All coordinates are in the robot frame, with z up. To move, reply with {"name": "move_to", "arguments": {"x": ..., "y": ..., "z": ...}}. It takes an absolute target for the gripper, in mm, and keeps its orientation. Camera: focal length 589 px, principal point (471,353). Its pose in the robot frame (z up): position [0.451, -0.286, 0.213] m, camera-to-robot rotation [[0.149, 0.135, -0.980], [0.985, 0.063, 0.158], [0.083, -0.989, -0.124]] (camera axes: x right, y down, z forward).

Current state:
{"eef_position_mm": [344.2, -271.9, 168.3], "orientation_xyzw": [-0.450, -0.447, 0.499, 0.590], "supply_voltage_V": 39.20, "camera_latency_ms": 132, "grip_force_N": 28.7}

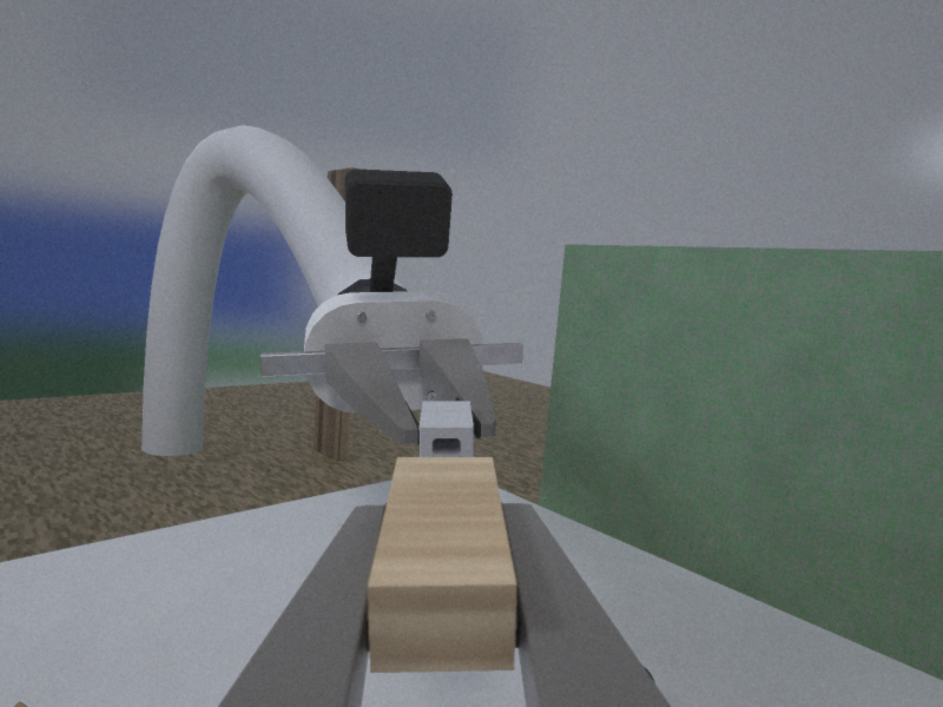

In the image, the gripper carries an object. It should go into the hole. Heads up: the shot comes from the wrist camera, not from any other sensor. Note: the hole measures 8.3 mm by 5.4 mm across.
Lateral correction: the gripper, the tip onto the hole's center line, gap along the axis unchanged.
{"name": "move_to", "arguments": {"x": 343.6, "y": -270.9, "z": 159.5}}
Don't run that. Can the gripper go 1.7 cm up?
{"name": "move_to", "arguments": {"x": 344.2, "y": -271.9, "z": 185.3}}
